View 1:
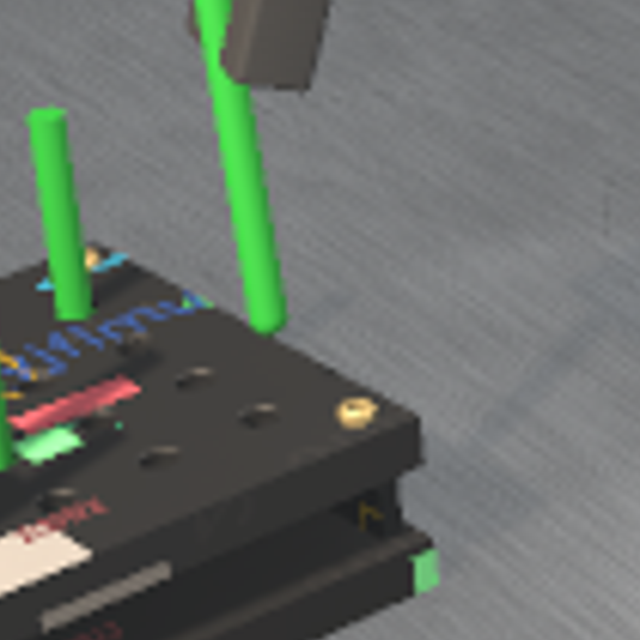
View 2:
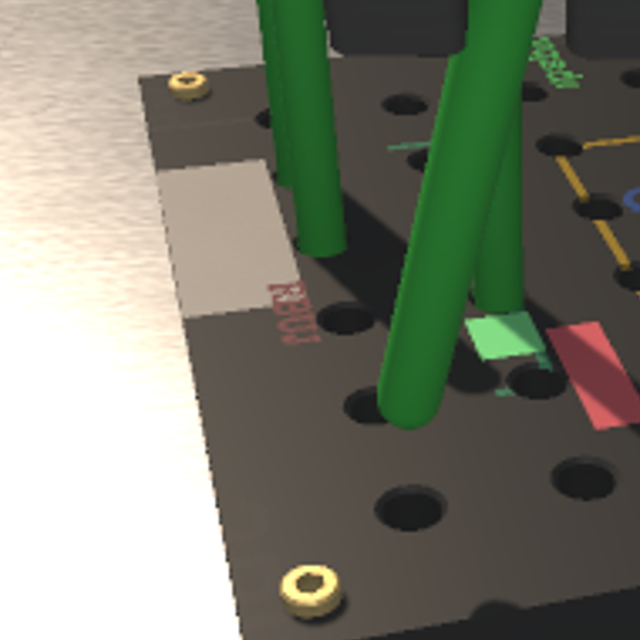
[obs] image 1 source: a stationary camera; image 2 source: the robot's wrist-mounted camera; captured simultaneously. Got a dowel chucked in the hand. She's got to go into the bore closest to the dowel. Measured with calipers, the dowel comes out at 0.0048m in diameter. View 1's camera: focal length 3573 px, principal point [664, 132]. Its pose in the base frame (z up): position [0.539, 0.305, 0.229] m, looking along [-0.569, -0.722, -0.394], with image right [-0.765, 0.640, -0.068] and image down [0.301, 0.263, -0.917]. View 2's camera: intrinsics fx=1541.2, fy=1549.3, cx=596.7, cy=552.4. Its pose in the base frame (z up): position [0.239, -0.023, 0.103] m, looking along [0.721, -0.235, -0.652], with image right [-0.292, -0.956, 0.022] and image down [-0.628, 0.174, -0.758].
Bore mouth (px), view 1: [259, 416]
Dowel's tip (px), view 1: [271, 335]
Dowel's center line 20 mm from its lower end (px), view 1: [245, 179]
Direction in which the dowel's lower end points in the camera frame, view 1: [0.14, 0.98, 0.17]
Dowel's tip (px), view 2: [403, 422]
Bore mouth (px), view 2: [411, 507]
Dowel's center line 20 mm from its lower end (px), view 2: [458, 187]
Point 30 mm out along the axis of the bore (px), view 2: [386, 162]
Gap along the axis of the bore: 10.5 mm
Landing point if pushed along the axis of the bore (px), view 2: [411, 530]
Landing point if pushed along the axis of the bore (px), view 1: [281, 409]
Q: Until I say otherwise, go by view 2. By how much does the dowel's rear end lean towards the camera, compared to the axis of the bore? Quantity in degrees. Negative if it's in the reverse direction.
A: 3
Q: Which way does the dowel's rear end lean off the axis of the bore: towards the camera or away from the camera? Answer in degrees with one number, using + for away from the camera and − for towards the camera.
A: -3
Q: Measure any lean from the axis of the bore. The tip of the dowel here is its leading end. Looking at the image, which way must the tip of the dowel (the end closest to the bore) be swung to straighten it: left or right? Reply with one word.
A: right
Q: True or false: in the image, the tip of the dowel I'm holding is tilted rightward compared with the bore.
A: False
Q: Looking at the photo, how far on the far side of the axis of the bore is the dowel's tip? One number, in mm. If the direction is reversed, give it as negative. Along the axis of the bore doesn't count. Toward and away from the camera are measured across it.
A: -2.9
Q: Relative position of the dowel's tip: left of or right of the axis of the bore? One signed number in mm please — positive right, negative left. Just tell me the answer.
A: -0.2
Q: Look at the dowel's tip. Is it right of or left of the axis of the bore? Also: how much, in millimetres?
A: 0.2 mm left
